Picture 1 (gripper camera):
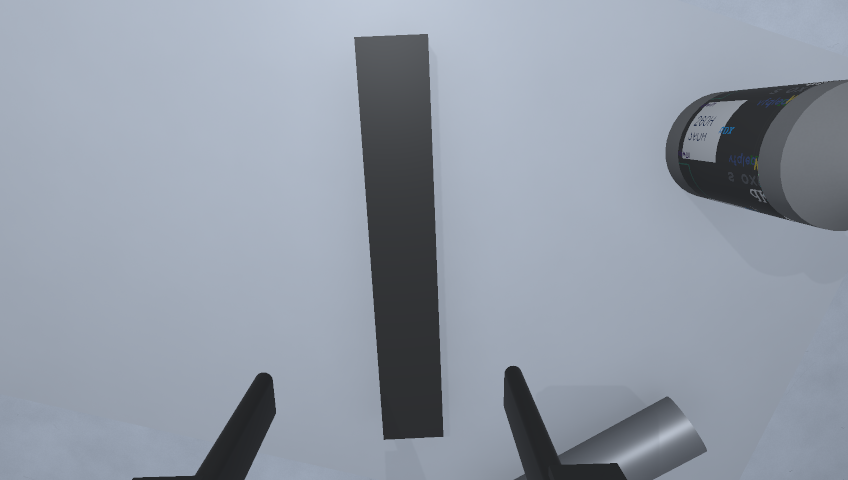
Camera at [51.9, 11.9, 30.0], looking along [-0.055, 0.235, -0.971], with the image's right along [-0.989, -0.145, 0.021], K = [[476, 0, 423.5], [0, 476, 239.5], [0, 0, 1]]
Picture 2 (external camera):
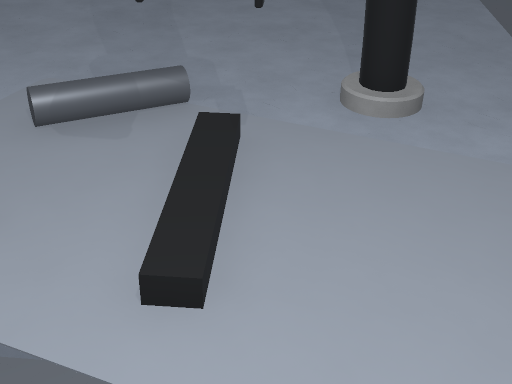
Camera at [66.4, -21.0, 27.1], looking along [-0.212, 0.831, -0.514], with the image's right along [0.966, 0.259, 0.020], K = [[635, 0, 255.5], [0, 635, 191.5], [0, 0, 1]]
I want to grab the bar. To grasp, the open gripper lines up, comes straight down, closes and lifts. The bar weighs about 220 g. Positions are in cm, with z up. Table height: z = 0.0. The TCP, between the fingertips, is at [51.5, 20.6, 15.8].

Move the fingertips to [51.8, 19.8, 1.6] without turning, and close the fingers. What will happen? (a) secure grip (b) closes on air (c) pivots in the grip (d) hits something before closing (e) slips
a

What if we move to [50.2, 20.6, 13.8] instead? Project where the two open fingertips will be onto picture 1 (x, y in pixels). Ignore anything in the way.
[323, 368] and [526, 363]

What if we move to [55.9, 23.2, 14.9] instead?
[153, 429] and [366, 423]

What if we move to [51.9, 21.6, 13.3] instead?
[282, 378] and [478, 373]

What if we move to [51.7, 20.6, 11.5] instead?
[299, 336] and [479, 331]

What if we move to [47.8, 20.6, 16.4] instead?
[385, 418] and [618, 411]

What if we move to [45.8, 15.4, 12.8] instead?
[461, 242] and [662, 237]

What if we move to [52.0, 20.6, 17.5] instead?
[240, 423] and [495, 416]

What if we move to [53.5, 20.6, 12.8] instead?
[244, 345] and [438, 340]
